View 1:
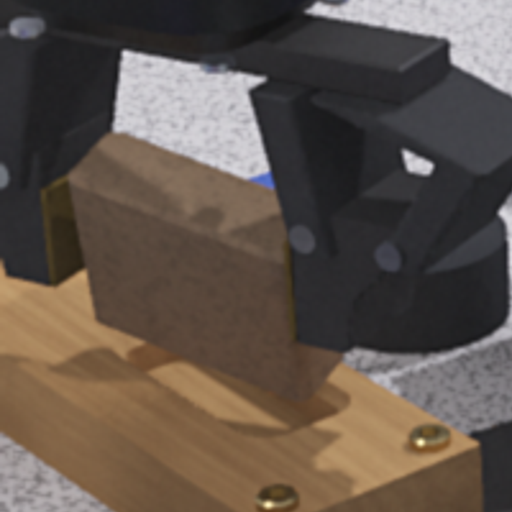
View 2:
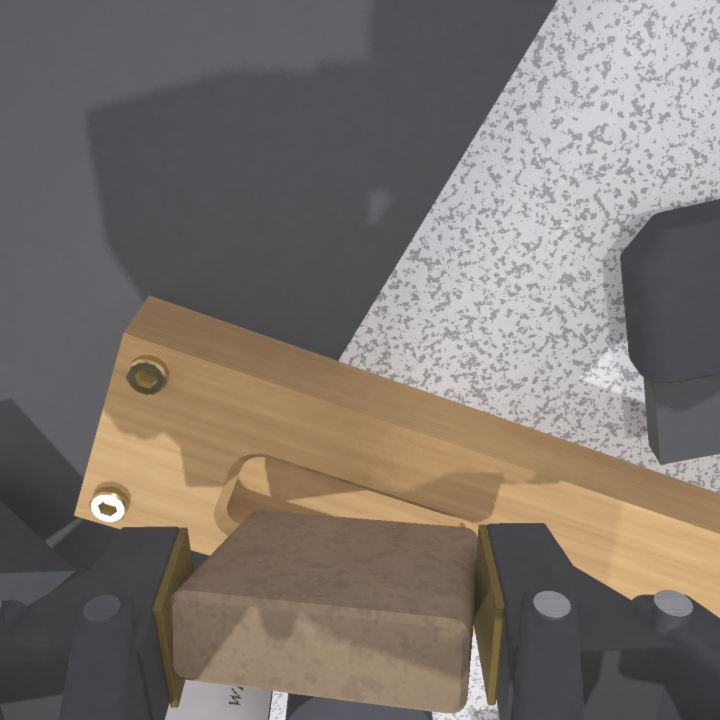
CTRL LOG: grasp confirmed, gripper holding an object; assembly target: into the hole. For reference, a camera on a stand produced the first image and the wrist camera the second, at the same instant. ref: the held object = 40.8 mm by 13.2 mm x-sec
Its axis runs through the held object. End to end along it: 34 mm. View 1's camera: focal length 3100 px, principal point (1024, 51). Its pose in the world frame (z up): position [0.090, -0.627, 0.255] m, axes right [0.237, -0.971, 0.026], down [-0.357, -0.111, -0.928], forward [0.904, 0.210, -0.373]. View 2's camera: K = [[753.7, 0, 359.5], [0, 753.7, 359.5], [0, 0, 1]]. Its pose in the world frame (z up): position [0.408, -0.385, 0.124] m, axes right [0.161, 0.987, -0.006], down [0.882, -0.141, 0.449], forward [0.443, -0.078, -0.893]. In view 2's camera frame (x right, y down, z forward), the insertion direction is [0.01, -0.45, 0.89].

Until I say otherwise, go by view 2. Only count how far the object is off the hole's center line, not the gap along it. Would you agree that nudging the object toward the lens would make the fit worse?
No
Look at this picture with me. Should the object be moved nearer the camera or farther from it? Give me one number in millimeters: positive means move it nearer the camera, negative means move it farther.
+1.0 mm
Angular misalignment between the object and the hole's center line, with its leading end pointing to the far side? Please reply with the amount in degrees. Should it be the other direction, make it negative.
18
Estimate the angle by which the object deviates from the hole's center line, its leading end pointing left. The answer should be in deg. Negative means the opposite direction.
-11
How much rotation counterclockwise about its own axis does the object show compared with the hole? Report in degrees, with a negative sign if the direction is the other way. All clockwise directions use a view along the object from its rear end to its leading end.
22
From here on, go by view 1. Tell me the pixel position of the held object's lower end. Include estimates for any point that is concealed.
(219, 338)
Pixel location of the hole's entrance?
(229, 372)
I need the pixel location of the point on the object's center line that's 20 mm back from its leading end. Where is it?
(206, 253)
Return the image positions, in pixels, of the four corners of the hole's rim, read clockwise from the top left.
(115, 342), (199, 313), (347, 403), (262, 436)
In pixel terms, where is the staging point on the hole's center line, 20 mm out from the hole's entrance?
(220, 261)
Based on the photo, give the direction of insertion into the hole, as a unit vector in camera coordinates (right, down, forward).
[-0.03, 0.93, 0.37]
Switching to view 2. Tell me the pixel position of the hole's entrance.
(347, 528)
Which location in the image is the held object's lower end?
(360, 552)
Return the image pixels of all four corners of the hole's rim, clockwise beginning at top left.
(246, 458), (475, 531), (440, 592), (220, 525)
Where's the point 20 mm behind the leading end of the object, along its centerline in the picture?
(334, 605)
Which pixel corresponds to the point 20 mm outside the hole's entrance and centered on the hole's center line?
(345, 611)
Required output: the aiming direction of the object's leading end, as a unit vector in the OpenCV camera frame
[0.19, -0.15, 0.97]
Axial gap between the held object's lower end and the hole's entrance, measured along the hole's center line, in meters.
0.0052 m
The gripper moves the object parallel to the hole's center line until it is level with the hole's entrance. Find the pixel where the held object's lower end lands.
(360, 533)
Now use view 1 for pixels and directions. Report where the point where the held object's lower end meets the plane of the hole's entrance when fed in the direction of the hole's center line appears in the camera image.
(222, 366)
